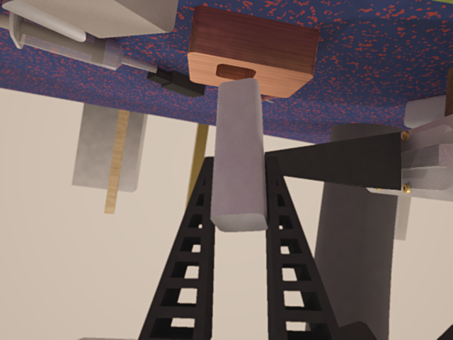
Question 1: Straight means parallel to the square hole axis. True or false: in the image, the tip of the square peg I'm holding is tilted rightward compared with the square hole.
False
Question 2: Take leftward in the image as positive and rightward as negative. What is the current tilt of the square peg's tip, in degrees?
5°
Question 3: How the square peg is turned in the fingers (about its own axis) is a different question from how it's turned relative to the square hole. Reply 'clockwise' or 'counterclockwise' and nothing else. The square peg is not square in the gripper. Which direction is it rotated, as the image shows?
counterclockwise
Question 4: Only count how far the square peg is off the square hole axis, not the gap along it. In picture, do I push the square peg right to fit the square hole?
No
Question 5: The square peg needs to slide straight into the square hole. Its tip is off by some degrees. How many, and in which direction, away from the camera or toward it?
30 degrees, away from the camera.
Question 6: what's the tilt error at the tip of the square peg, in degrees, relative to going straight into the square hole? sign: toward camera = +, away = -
-30°
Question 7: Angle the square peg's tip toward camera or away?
toward
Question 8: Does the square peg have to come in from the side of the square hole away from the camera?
No
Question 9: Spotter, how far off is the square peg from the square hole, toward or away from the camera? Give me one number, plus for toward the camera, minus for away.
+5.8 mm
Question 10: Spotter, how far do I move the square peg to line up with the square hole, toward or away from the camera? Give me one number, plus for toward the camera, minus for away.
-5.8 mm
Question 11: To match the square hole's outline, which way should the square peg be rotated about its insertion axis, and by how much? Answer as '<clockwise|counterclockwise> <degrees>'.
clockwise 22
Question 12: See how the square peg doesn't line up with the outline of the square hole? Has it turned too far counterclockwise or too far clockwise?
counterclockwise
